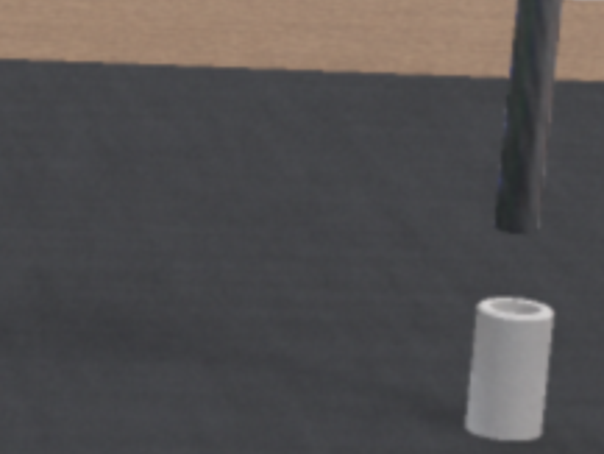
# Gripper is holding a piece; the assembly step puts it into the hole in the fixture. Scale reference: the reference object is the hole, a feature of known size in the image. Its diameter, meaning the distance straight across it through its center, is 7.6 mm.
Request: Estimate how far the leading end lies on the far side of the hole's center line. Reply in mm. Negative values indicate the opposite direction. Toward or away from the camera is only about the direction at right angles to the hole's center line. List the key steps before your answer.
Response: Leading end at (516, 228), hole at (515, 307)
Gap along the axis ≈ 10.6 mm
Pushed straight in, it lands at (509, 297)
Its miss has a component of 9.3 px further from the camera
Scale that way ≈ 1.65 px/mm
Offset = 9.3 / 1.65 = 5.6 mm
Answer: 5.6

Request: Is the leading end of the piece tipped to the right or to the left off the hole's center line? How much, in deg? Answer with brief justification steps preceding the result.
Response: Leading end at (516, 228)
20 mm back along its center line: (530, 96)
If it were straight, that would be at (529, 95)
The difference has a component of 0.4 px to the right
At about 6.84 px/mm, that's 0.4 / 6.84 = 0.1 mm
Its rear end leans asin(0.1 / 20) = 0° that way
Answer: 0°

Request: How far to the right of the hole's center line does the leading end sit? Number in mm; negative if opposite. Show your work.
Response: Leading end at (516, 228), hole at (515, 307)
Gap along the axis ≈ 10.6 mm
Pushed straight in, it lands at (509, 297)
Its miss has a component of 6.9 px to the left
Scale that way ≈ 6.76 px/mm
Offset = 6.9 / 6.76 = 1.0 mm
Answer: -1.0
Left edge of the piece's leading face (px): (494, 226)
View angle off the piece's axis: 75°
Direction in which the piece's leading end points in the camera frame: [-0.07, 0.95, 0.32]
